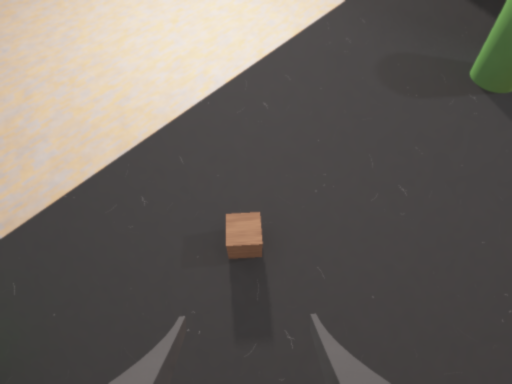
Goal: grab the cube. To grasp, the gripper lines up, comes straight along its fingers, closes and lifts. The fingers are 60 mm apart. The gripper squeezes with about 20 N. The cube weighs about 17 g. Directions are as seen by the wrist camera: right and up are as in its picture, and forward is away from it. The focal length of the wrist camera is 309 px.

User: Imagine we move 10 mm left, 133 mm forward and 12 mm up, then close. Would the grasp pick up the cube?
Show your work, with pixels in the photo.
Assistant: Open fingertips: (208, 248) and (274, 247)
Their height above the table: 6 mm
Way in: clear.
The fingers overlap it by 17 mm from their tips.
Width at the pads: 30 mm
Once gripped, the pads press on it head-on.
Weight: about 17 g
Center of mass: (244, 235)
The pads can hold that.
Answer: Yes.

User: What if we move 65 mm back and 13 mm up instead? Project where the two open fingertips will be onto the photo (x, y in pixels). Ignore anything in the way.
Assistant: (132, 374) and (350, 370)

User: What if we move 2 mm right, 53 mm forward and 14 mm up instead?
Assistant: (207, 266) and (299, 265)

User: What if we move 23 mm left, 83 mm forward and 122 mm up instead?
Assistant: (180, 114) and (260, 113)
